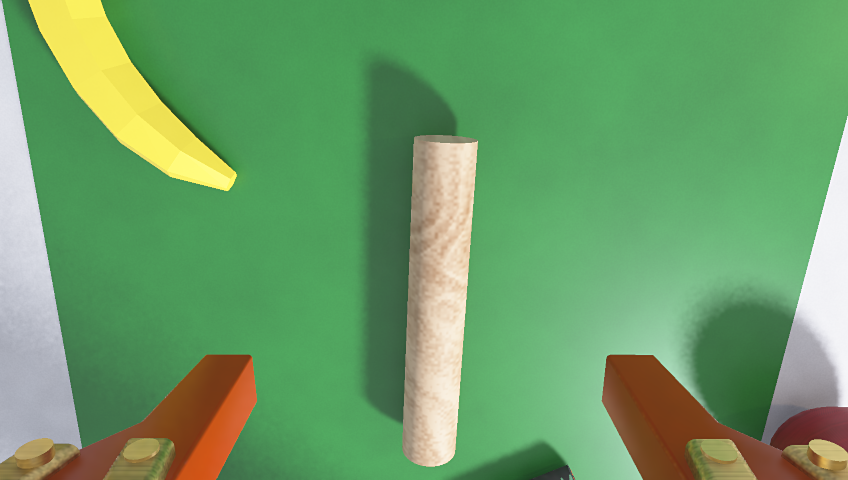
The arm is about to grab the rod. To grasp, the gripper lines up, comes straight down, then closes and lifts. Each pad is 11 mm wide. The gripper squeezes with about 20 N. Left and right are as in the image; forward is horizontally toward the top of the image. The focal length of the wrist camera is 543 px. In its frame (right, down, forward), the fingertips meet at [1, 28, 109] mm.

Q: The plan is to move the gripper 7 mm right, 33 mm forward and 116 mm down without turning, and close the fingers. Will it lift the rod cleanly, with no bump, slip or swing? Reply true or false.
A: false

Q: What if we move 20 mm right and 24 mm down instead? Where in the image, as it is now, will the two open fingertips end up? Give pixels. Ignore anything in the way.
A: [367, 325] and [656, 325]

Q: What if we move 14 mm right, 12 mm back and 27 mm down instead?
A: [345, 362] and [620, 363]

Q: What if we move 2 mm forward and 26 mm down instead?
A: [286, 315] and [571, 315]

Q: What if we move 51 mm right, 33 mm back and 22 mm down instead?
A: [492, 444] and [765, 444]
